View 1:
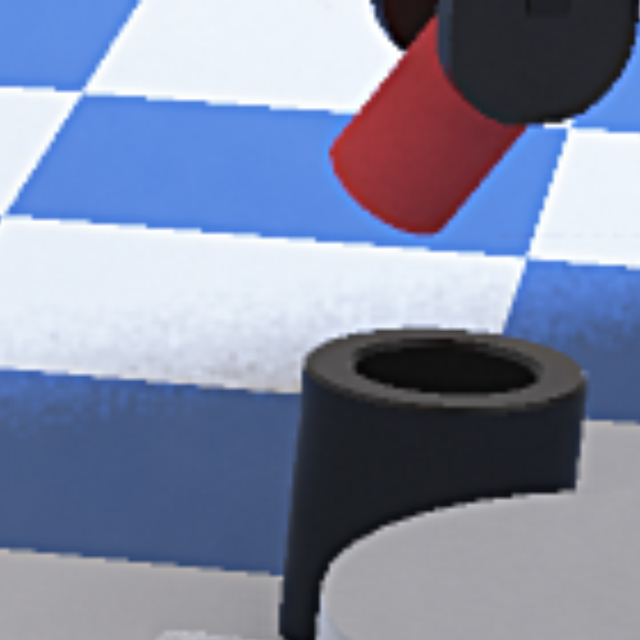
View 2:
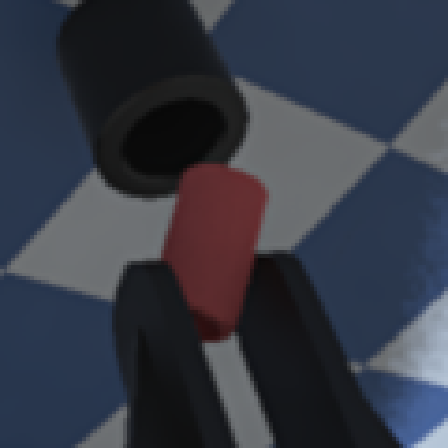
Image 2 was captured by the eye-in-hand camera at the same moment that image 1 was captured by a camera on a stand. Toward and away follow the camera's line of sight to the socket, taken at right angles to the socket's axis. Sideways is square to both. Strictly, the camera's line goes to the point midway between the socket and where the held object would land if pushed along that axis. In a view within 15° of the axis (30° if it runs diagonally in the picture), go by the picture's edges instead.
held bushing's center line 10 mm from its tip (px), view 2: (204, 266)
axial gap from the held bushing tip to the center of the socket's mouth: 14 mm
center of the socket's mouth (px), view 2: (174, 142)

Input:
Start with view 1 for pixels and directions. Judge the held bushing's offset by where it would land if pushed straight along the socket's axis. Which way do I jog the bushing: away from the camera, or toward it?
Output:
away

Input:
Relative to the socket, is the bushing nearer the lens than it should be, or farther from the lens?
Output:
Nearer
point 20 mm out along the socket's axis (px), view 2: (224, 260)

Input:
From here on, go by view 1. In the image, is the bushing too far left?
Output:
Yes

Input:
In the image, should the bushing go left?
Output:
No
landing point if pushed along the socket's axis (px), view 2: (187, 107)

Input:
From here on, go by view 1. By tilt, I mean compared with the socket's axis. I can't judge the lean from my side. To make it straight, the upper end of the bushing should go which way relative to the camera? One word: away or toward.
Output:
away

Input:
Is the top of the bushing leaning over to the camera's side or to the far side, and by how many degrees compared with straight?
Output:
To the camera's side, 18.8 degrees.

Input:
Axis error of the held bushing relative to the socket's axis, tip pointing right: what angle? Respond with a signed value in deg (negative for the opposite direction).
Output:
-29.7

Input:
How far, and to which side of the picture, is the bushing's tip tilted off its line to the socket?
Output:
29.7° to the left
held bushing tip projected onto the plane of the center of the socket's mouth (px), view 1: (370, 368)
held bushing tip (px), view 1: (389, 183)
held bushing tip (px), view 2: (225, 188)
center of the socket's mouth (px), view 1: (446, 366)
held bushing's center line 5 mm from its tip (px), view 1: (428, 136)

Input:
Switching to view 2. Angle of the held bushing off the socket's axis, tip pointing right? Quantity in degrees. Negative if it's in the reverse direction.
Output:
34.4

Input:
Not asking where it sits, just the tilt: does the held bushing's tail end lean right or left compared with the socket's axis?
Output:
left

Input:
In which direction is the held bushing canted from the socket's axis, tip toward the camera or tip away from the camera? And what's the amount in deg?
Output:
toward, 4.9 degrees

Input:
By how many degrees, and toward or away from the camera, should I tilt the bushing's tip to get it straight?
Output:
4.9 degrees, away from the camera.
